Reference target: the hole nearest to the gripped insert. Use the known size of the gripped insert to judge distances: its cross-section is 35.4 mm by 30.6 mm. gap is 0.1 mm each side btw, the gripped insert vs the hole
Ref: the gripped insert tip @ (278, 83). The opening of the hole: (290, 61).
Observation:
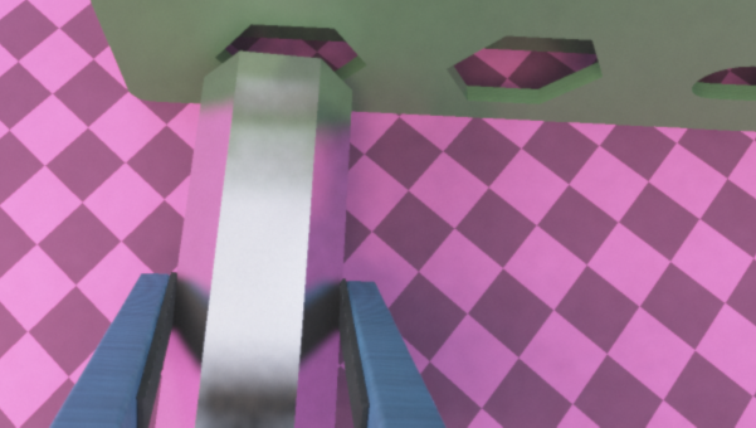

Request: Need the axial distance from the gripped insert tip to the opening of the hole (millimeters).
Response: 3.7
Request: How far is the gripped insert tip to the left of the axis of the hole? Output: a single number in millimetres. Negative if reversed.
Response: 2.7
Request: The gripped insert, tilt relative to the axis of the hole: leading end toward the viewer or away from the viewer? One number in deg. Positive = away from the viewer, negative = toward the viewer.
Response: -3
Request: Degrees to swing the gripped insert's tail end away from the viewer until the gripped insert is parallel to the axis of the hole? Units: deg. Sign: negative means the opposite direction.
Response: -3
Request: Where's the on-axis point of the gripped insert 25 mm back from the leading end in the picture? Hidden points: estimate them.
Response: (268, 185)
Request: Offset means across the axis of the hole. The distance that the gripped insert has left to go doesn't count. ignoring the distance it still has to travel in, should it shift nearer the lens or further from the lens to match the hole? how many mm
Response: nearer the lens, 4.5 mm
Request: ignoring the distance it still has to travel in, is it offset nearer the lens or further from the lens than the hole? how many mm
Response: further from the lens, 4.5 mm
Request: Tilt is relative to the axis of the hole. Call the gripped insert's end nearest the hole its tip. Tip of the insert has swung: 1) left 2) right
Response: 2
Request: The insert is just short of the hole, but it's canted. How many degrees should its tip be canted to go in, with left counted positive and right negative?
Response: +2°
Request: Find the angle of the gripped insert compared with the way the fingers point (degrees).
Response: 51
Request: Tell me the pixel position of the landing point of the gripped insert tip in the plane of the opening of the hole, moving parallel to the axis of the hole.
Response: (279, 70)
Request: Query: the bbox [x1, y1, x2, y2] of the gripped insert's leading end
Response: [208, 51, 348, 110]
